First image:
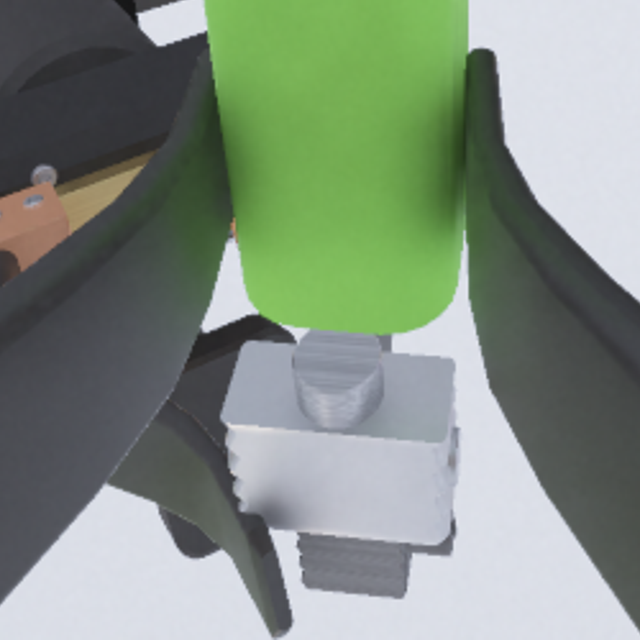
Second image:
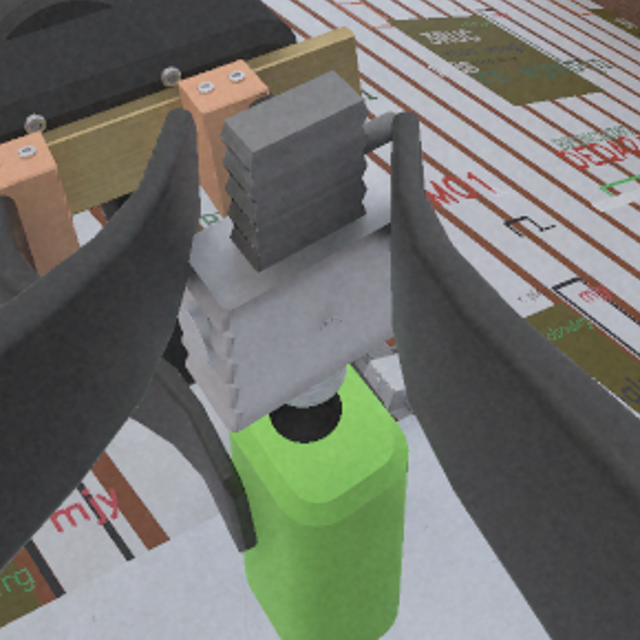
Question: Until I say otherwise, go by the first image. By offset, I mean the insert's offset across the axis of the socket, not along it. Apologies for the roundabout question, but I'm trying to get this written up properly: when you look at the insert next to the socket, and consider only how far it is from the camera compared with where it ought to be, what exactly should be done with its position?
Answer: Move it closer to the camera
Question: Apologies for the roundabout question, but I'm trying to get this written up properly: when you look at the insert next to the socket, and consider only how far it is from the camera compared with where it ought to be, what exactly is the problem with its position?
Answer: It's too far from the camera
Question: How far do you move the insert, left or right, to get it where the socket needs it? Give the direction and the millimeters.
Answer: 3.2 mm right
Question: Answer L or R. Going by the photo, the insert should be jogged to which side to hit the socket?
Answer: R
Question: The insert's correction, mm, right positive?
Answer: 3.2 mm
